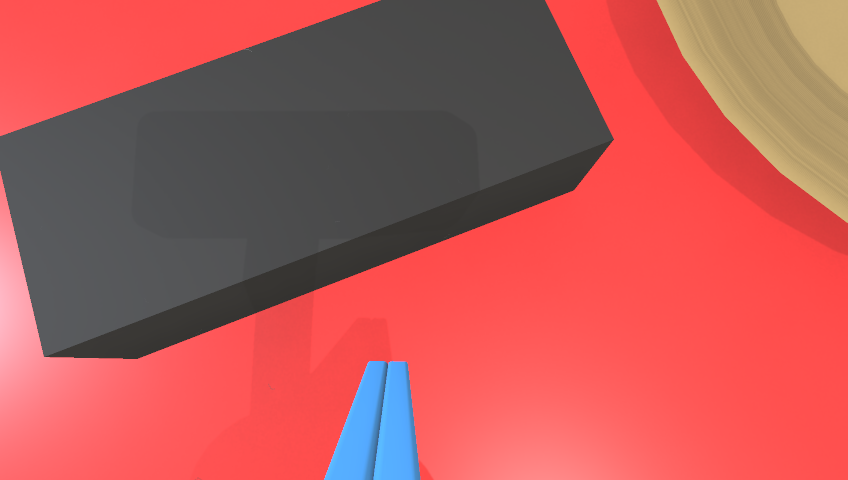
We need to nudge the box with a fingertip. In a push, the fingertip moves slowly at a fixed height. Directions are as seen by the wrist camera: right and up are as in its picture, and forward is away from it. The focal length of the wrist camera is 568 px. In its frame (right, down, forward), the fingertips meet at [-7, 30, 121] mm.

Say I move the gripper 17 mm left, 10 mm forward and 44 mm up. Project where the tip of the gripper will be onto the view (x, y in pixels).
[317, 179]

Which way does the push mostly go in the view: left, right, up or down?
up

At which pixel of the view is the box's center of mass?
[316, 167]

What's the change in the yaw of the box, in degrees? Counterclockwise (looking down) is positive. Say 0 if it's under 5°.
0
